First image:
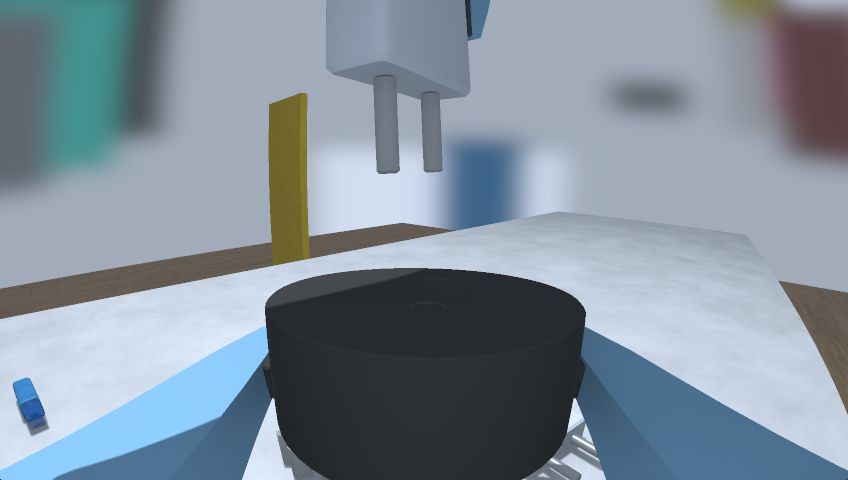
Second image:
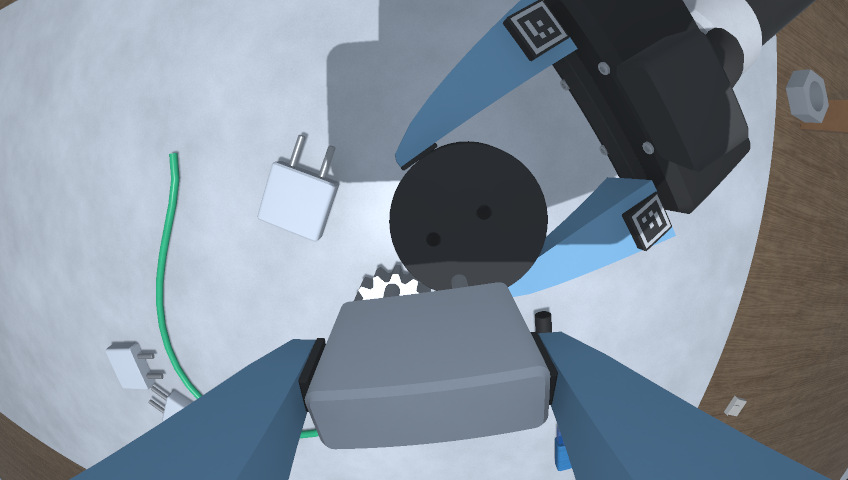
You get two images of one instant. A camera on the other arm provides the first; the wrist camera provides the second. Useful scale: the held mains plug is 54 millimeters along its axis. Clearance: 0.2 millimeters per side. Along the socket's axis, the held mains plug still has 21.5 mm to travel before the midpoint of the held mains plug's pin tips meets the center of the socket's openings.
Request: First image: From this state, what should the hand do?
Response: Swing the held mains plug's tail end 4° right and 4° away from the camera, pivoting on its tip. Turn it 22° counterclockwise, as seen from its tail end. Move the held mains plug 4.3 mm right and 14.4 mm towards the camera. Then slide it straight in.
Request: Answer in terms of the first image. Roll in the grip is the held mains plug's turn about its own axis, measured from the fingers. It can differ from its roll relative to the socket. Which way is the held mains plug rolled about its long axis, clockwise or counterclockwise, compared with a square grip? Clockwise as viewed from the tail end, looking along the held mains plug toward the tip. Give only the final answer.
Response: counterclockwise
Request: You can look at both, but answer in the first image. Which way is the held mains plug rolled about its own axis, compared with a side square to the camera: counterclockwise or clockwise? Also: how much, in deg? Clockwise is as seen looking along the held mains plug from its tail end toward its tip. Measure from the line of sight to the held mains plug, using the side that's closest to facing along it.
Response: 29° clockwise
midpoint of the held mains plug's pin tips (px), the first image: [413, 172]
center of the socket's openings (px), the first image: [433, 291]
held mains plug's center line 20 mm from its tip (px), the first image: [409, 79]
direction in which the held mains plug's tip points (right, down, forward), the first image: [0.04, 0.99, 0.17]
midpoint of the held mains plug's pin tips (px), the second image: [425, 285]
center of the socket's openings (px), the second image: [458, 226]
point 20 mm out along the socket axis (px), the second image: [459, 244]
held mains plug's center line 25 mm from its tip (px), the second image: [426, 329]
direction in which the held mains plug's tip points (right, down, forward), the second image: [-0.01, -0.29, 0.96]
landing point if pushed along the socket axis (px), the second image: [430, 260]
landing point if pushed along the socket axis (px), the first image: [411, 274]
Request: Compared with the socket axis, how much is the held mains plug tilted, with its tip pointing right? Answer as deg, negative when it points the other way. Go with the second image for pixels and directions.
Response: -5
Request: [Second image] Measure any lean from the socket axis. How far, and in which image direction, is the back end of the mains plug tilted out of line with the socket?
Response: 5° to the right
